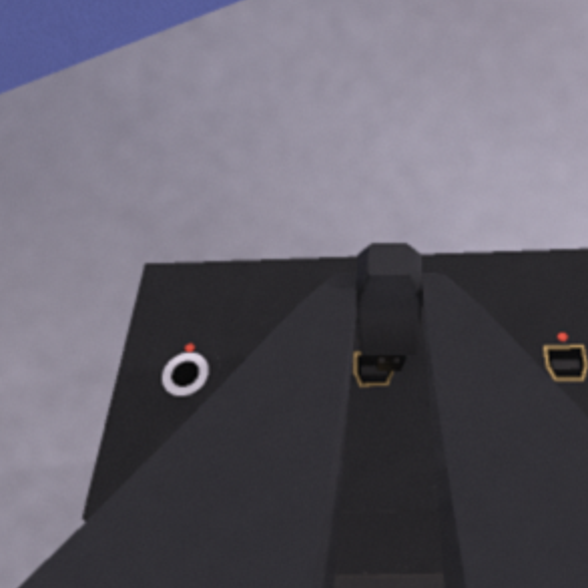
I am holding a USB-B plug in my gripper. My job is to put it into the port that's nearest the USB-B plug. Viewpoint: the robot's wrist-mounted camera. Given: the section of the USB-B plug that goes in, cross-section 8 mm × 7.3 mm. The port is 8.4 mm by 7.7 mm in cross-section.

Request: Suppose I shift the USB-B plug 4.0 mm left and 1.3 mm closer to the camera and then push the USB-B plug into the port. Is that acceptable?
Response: No. Tilt the USB-B plug's tail end 3° left, pivoting on its leading end. Then make that move, and slide it straight in.

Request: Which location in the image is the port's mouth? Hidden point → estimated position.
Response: (374, 368)

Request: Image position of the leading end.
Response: (389, 357)

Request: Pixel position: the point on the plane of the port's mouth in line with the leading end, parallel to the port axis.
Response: (389, 360)
